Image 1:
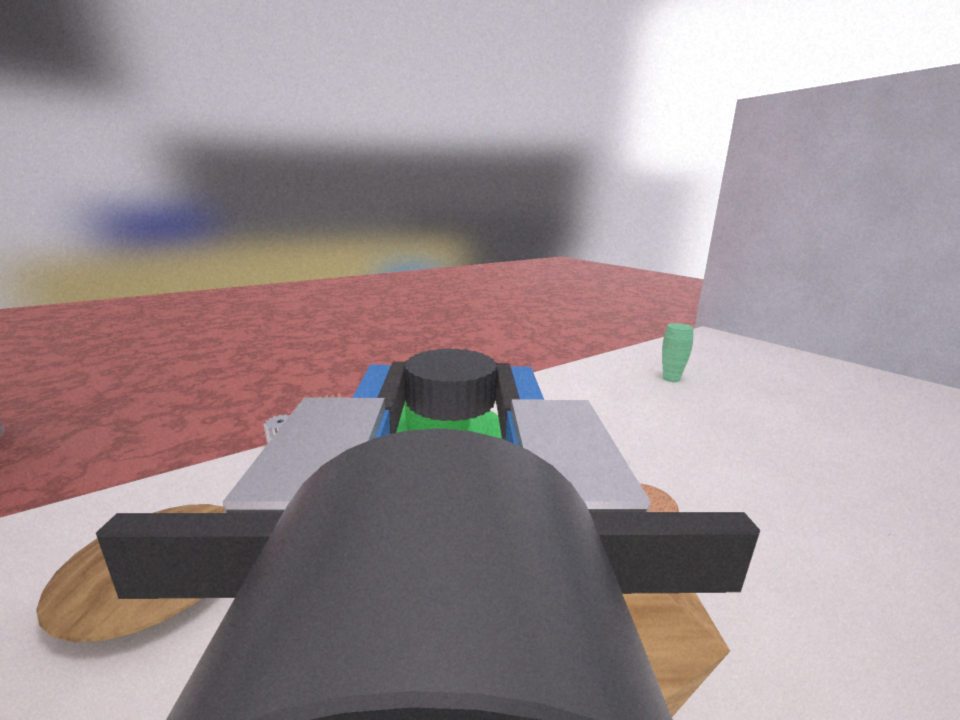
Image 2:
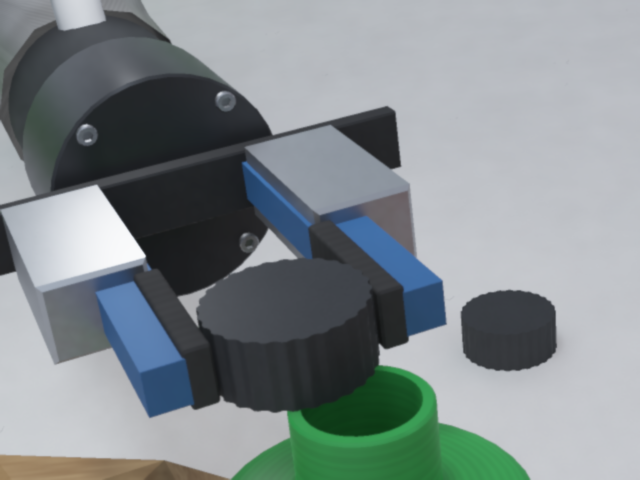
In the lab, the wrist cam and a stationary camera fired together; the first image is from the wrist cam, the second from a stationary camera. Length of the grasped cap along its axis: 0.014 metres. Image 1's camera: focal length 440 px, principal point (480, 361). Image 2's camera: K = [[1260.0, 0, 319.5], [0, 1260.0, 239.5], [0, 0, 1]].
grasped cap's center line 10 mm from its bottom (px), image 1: (451, 374)

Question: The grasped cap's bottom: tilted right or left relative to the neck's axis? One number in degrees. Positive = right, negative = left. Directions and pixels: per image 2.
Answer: 1.3
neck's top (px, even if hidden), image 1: (436, 381)
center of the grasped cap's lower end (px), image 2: (294, 364)
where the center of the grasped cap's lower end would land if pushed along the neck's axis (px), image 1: (450, 401)
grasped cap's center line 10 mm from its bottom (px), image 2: (286, 317)
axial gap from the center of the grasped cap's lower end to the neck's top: 0.5 mm
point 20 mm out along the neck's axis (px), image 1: (435, 334)
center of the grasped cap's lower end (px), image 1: (450, 399)
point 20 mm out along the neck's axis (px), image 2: (350, 302)

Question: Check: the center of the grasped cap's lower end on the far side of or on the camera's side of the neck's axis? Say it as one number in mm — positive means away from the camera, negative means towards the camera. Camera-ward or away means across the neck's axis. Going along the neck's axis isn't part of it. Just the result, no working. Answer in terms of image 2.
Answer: 15.0
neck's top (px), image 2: (361, 401)
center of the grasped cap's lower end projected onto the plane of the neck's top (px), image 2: (294, 366)

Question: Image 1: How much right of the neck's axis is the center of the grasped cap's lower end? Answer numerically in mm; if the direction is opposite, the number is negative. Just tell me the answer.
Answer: 5.1
